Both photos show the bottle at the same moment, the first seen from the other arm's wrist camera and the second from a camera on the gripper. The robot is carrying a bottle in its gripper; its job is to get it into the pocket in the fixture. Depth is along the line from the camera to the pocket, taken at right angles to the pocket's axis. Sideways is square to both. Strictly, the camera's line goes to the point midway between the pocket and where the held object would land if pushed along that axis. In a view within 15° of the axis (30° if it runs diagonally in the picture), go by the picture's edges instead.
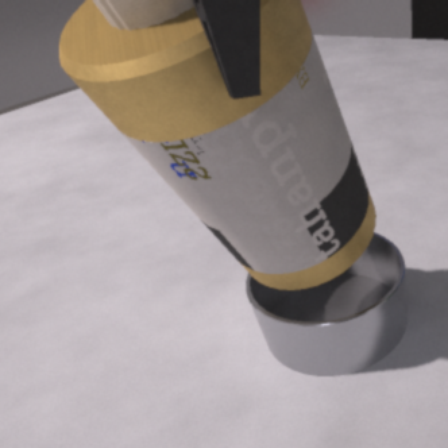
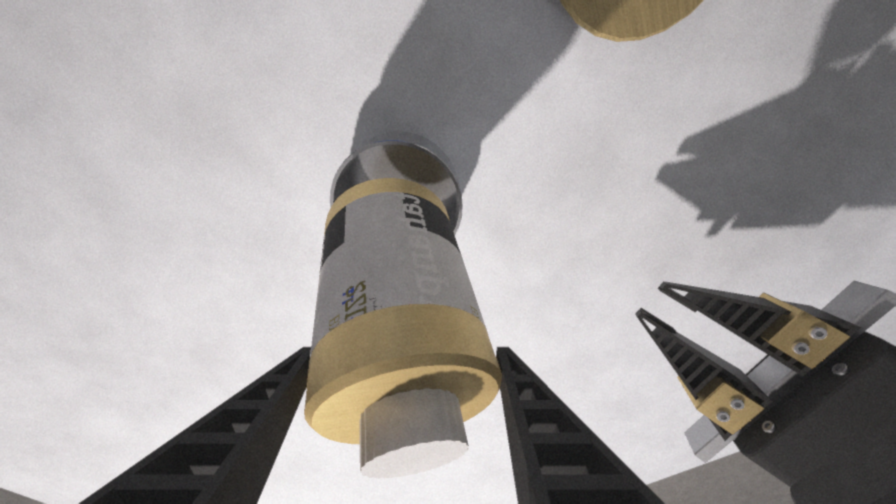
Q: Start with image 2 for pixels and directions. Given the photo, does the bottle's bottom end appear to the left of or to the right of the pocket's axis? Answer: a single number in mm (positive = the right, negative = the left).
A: -0.7

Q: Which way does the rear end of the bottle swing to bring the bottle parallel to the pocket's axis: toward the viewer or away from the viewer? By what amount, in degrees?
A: toward, 12°

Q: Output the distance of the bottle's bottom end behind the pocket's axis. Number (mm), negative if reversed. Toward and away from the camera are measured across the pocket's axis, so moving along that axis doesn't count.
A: 3.3

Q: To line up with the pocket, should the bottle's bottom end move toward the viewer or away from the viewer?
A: toward
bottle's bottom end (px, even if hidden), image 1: (309, 232)
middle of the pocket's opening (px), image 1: (325, 269)
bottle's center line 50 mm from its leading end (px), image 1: (240, 117)
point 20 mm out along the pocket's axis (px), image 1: (316, 227)
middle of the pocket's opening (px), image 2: (397, 209)
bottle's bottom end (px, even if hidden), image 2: (389, 228)
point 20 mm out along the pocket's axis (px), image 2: (392, 224)
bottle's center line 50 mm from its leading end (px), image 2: (400, 320)
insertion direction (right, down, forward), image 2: [-0.04, -0.47, 0.88]
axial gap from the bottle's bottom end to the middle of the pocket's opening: 17.6 mm
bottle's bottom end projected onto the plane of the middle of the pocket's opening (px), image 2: (393, 214)
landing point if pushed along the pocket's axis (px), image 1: (317, 269)

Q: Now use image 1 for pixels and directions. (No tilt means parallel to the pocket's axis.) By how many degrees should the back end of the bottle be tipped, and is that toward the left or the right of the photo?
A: 13°, toward the right.

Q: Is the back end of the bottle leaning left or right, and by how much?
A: Left, 13°
